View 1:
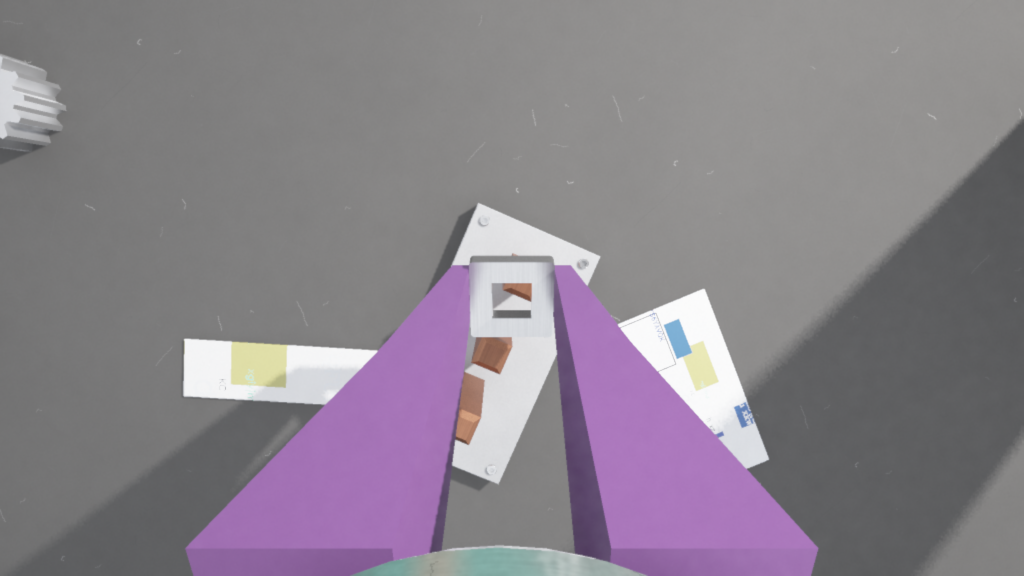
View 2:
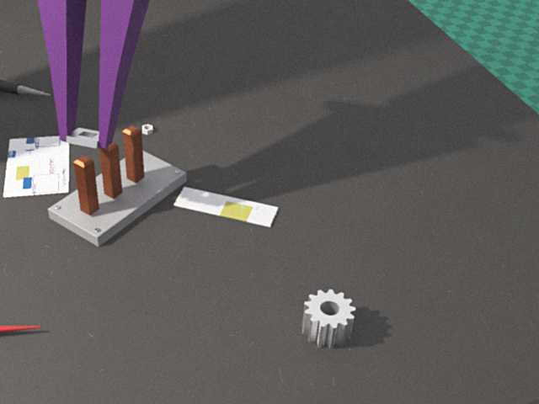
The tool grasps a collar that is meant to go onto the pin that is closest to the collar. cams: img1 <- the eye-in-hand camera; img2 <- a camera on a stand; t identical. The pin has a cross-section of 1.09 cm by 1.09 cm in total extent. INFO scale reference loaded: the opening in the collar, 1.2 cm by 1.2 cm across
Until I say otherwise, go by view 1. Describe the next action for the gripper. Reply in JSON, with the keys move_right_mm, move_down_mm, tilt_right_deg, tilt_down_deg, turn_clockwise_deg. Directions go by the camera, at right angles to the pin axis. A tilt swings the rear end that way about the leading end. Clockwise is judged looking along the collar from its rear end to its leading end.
{"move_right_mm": 4.4, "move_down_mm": -1.4, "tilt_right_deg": 1, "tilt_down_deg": -19, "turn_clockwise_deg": 24}
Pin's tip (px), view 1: [524, 282]
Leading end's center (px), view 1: [511, 292]
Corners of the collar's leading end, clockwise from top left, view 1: [469, 254], [553, 255], [551, 328], [472, 328]
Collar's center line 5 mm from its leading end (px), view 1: [511, 300]
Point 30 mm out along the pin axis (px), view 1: [528, 293]
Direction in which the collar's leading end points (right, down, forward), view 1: [-0.01, -0.43, 0.90]
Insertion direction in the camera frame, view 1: [-0.03, -0.11, 0.99]
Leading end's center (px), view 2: [87, 141]
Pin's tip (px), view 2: [83, 159]
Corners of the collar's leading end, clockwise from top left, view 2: [65, 142], [78, 134], [109, 140], [96, 148]
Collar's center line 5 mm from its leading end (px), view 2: [87, 135]
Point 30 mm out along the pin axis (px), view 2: [79, 127]
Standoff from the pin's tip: 17.0 mm
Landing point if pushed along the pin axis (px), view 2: [89, 159]
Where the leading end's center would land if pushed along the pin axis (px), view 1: [510, 286]

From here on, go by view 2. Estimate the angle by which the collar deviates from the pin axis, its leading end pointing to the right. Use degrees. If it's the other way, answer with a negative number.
-9

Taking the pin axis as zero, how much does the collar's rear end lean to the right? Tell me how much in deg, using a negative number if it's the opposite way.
9
